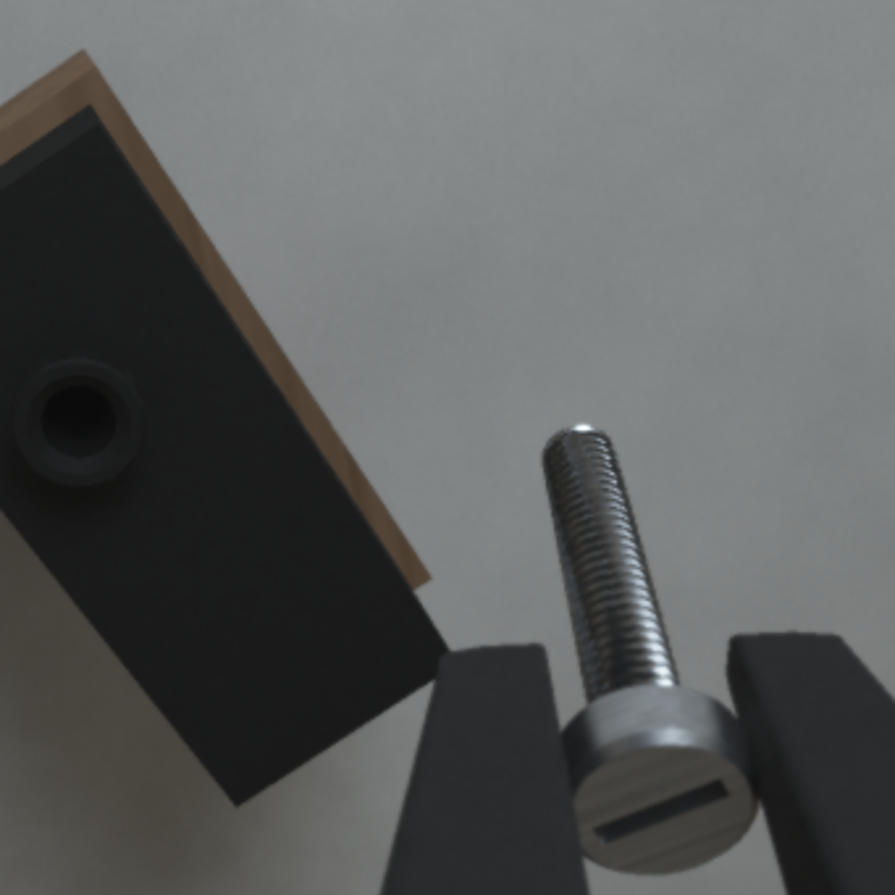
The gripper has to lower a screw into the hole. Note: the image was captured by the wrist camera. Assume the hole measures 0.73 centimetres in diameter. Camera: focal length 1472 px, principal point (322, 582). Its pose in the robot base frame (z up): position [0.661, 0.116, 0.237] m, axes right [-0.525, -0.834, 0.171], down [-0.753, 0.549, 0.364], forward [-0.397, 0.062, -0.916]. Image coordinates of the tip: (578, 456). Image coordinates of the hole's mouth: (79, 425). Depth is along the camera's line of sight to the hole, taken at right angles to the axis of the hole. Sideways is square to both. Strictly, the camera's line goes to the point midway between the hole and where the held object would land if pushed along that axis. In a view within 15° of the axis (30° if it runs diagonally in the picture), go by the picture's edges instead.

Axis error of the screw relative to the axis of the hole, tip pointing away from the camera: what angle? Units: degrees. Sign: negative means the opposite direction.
-6.8
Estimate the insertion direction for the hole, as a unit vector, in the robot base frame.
[0.00, 0.00, -1.00]
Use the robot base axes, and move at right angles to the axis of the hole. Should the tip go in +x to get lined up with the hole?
Yes
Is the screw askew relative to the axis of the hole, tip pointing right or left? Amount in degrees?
Right, 16.2°
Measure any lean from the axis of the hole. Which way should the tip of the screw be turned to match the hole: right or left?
Left
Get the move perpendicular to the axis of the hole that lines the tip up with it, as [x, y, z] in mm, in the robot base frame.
[15.9, 35.4, 0.0]
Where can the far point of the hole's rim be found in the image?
(99, 456)
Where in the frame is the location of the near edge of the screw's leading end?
(563, 427)
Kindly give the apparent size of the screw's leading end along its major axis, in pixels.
74 px
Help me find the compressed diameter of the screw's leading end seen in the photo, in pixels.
63 px
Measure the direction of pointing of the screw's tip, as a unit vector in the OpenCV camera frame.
[0.03, -0.58, 0.82]
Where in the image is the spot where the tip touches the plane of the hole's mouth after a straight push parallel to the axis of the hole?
(462, 355)
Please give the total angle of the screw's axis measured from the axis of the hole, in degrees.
17.6°
